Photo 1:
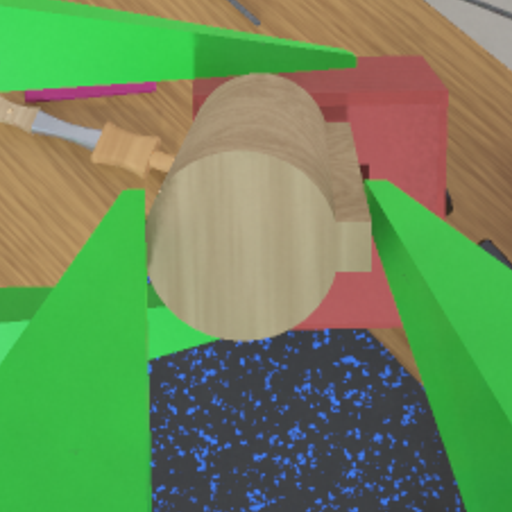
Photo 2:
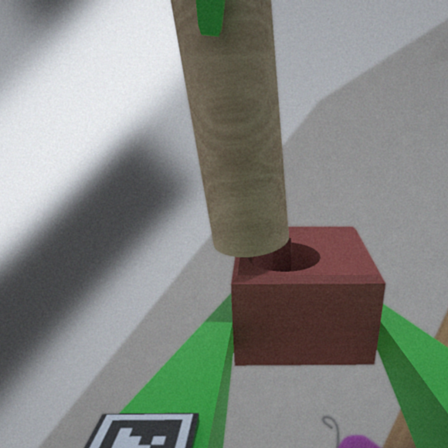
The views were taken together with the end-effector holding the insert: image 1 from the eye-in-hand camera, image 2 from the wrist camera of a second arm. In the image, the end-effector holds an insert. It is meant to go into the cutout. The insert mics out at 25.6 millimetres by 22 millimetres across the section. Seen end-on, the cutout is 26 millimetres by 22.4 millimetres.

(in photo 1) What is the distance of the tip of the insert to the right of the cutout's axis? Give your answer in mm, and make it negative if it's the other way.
-2.7

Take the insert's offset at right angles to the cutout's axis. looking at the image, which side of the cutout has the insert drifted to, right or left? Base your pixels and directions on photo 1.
left

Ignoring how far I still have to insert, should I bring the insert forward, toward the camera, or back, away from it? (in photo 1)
I should bring it back.

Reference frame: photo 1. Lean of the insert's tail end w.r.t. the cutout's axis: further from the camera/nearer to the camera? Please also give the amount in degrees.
nearer, 6°

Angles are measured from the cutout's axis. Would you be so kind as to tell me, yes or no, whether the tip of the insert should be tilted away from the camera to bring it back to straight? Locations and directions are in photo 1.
No

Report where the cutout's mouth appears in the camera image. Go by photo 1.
(282, 183)

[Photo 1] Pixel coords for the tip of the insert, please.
(259, 140)

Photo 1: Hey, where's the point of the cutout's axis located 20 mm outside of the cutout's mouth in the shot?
(289, 223)

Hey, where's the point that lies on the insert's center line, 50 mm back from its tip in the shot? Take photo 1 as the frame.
(246, 214)

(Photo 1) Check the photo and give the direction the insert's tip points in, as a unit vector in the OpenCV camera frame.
[0.08, -0.16, 0.98]

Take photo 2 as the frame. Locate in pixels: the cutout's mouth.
(283, 255)

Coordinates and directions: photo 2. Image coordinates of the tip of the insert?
(251, 239)

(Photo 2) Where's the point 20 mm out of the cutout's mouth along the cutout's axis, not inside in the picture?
(284, 191)

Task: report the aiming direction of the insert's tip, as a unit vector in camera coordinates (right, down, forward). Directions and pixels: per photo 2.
[0.09, 0.86, 0.51]

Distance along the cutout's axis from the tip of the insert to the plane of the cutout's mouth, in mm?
7.1 mm

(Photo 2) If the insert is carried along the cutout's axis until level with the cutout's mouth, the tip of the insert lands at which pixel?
(251, 261)

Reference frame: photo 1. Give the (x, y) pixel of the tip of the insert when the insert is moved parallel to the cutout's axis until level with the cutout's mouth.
(258, 128)

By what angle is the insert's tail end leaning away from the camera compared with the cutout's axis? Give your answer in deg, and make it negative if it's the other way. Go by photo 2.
-4

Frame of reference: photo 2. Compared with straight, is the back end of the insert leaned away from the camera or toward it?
Toward the camera
